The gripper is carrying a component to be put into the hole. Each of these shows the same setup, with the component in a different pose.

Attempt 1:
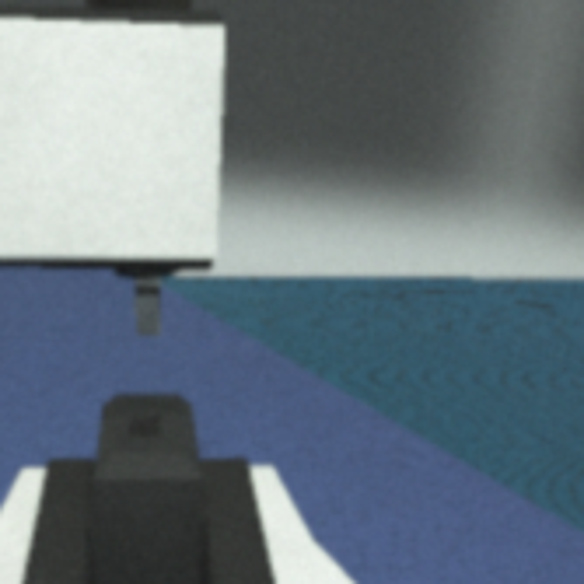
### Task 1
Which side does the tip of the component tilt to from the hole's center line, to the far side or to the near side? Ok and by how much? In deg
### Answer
far side, 3°
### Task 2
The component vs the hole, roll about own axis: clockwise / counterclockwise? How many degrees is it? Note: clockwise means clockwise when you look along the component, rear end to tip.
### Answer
0°
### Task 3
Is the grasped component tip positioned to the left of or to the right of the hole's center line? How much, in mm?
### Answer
right, 0.5 mm
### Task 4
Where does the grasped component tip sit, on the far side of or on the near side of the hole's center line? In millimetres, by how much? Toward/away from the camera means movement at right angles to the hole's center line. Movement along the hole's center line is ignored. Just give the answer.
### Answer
near side, 3.2 mm
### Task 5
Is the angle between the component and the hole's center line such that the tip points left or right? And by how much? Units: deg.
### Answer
right, 1°
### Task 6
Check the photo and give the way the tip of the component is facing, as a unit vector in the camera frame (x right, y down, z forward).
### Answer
[0.03, 0.91, 0.42]

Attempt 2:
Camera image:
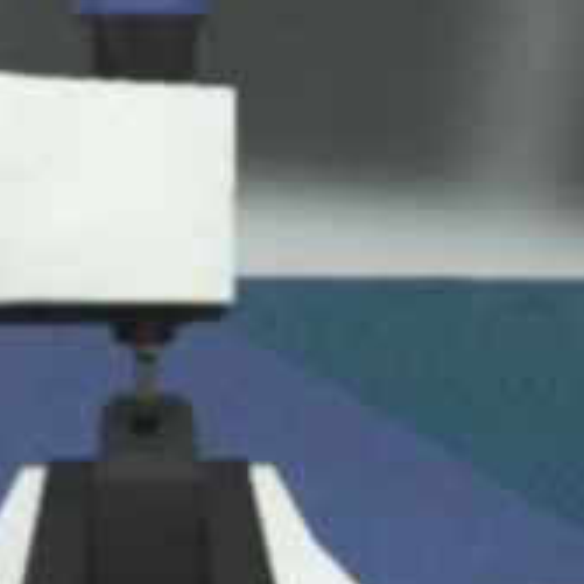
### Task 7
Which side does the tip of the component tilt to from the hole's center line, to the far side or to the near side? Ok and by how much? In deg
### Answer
0°
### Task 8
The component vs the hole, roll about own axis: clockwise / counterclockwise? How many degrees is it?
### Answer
0°
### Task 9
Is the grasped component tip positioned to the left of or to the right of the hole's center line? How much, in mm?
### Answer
0.0 mm
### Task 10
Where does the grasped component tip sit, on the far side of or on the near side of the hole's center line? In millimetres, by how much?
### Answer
near side, 0.1 mm
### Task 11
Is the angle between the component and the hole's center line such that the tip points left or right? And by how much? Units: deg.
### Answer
0°
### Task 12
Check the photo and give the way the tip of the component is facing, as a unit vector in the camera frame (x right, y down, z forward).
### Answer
[0.00, 0.93, 0.38]

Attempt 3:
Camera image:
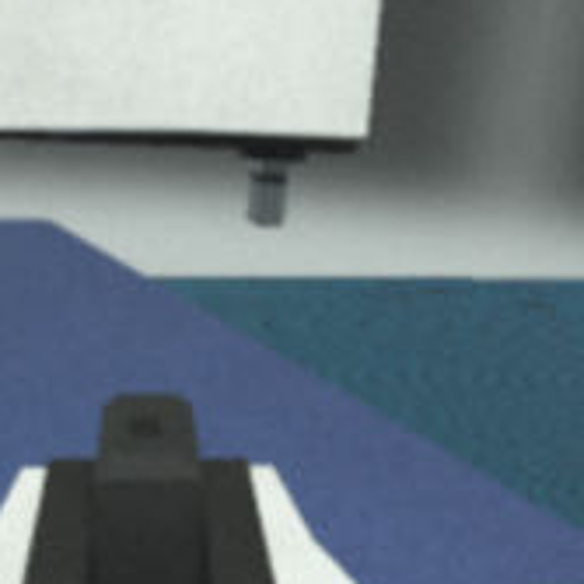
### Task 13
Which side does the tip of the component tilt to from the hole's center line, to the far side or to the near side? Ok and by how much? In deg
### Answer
near side, 2°
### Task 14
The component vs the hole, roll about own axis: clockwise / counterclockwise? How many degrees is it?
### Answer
counterclockwise, 7°
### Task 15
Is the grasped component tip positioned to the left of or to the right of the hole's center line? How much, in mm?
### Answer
right, 12.8 mm
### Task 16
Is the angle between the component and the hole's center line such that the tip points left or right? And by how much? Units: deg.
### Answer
left, 2°
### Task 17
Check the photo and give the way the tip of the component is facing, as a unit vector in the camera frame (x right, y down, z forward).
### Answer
[-0.04, 0.94, 0.35]

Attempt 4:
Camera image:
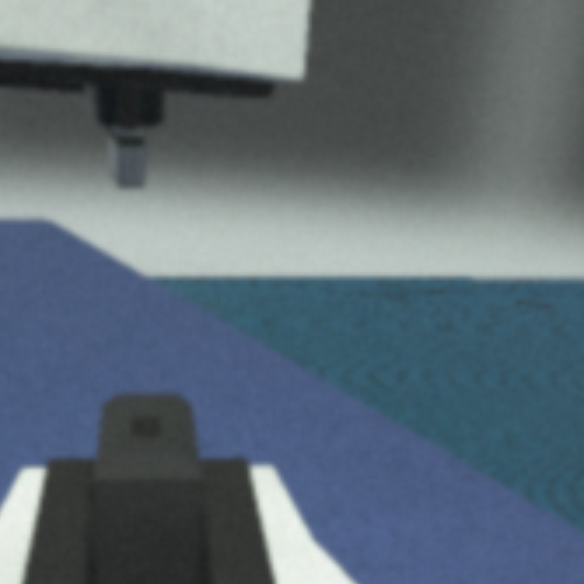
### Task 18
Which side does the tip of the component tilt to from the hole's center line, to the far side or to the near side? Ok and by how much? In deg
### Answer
far side, 10°
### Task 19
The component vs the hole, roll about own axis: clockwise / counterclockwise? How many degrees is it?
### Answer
counterclockwise, 13°
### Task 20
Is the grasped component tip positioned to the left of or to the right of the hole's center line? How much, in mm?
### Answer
left, 1.8 mm
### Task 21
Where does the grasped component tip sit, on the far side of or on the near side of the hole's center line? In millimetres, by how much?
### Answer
far side, 0.3 mm
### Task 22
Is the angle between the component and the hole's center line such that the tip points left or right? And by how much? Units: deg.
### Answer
0°
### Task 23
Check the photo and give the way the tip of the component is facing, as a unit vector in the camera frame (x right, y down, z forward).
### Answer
[-0.01, 0.85, 0.53]

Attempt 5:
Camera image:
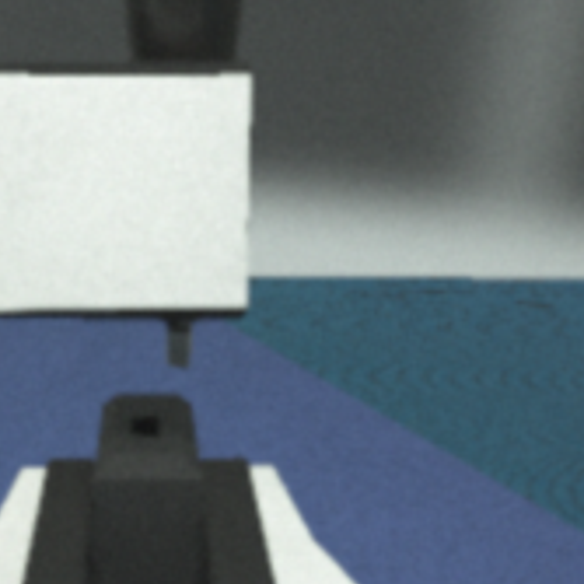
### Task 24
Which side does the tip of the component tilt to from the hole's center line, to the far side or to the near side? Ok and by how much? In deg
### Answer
far side, 13°
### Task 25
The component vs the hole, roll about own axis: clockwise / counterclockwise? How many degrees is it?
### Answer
clockwise, 5°
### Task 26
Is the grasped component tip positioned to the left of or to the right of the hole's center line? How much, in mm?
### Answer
right, 4.0 mm
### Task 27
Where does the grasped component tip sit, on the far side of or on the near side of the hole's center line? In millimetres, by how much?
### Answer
far side, 0.2 mm
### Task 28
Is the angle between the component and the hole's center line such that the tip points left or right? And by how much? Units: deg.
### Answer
0°
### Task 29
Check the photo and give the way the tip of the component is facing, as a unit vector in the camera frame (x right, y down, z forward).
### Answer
[0.00, 0.82, 0.57]

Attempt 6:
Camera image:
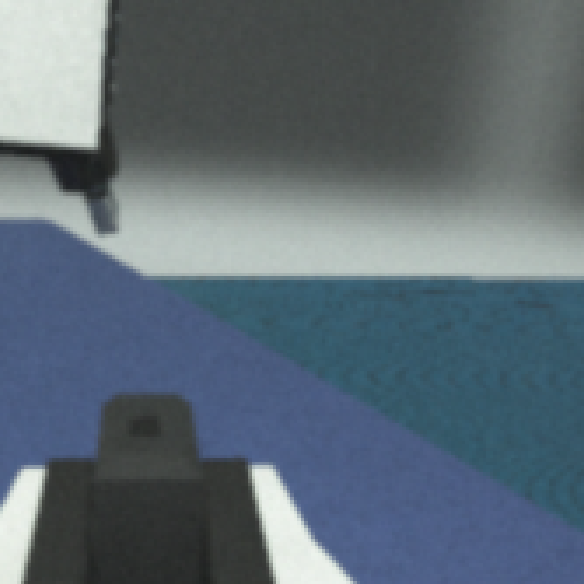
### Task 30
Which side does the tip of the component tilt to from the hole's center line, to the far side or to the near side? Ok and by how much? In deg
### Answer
far side, 19°
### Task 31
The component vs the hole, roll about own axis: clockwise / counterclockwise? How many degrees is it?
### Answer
0°
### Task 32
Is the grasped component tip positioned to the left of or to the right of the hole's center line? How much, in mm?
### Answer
left, 3.7 mm
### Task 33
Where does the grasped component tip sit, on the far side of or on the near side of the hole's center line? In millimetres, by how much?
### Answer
far side, 7.0 mm
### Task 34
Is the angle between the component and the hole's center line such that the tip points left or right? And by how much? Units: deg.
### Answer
right, 17°
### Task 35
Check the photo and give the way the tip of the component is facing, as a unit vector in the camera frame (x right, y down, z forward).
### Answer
[0.28, 0.72, 0.63]
